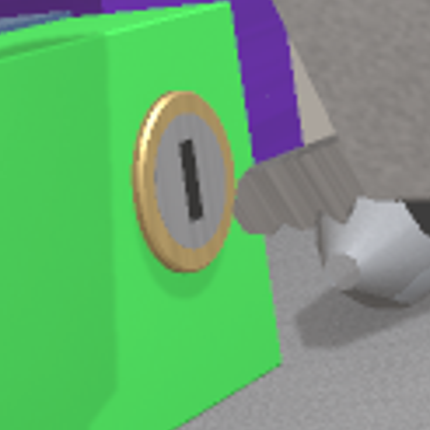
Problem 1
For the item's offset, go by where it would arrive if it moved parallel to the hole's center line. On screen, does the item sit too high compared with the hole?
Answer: No
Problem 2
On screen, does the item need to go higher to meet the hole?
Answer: Yes
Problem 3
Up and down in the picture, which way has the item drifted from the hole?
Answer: Down
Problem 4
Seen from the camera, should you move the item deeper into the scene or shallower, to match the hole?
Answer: Deeper
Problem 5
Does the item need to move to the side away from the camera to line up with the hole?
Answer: Yes
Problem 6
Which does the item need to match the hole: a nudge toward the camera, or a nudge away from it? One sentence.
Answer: It needs a nudge away from the camera.
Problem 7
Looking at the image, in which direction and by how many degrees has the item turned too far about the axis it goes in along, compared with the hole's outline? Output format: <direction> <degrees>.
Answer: counterclockwise 19
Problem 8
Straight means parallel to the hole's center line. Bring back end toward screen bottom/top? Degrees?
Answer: Toward screen bottom, 14°
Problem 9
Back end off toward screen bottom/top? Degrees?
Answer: Toward screen top, 14°
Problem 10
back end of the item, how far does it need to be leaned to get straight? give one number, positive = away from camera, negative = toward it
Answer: +8°
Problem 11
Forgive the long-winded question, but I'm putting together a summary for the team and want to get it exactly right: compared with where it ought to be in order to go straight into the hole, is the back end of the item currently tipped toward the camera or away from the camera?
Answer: Toward
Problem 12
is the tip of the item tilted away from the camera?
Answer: yes
